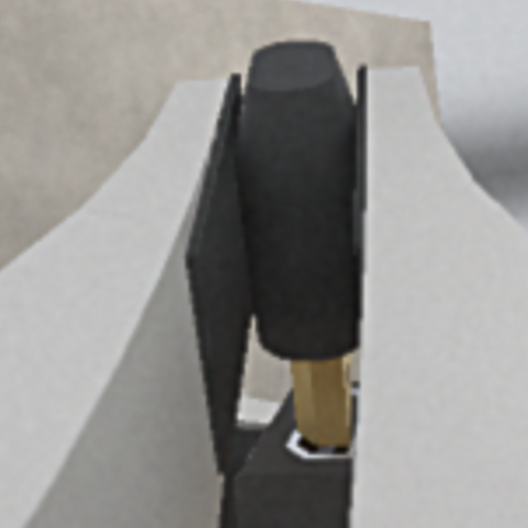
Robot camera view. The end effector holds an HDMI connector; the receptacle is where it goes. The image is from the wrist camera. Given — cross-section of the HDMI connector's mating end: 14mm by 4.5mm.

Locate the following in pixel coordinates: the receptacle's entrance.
[334, 422]
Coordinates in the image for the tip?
[326, 400]
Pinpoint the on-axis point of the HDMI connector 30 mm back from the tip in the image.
[293, 83]
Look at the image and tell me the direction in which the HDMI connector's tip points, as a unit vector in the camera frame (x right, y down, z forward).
[0.06, 0.89, 0.44]
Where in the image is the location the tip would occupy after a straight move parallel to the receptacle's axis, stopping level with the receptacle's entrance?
[329, 431]
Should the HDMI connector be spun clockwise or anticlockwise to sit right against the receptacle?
clockwise
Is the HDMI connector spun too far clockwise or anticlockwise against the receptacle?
anticlockwise
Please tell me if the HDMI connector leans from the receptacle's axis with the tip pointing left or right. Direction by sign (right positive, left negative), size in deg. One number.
0
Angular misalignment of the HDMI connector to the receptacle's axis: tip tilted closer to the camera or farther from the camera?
Farther
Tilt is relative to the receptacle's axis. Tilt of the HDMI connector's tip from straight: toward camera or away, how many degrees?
Away, 14°
